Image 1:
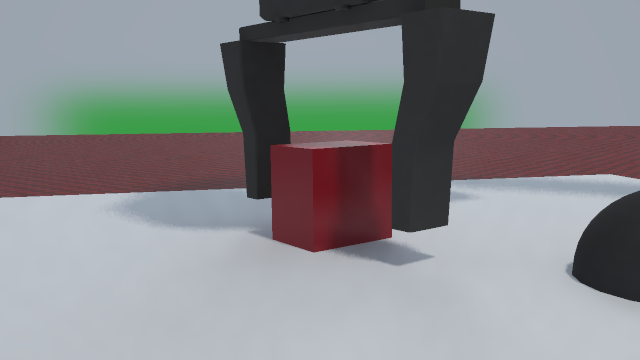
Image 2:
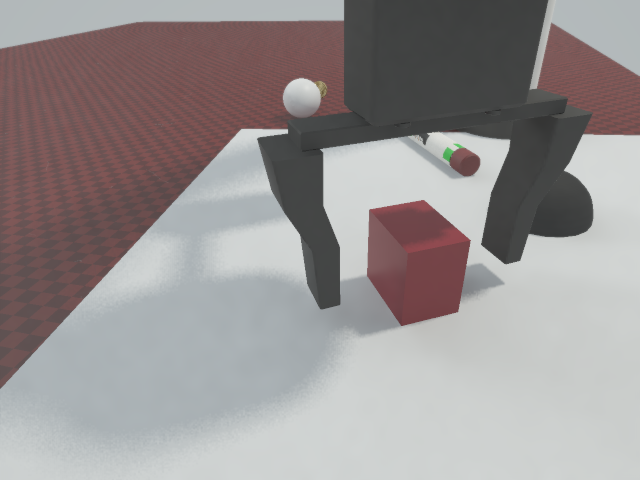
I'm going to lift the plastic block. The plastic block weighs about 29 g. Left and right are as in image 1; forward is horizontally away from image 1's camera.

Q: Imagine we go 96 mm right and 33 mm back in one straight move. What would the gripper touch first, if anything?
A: The plastic block
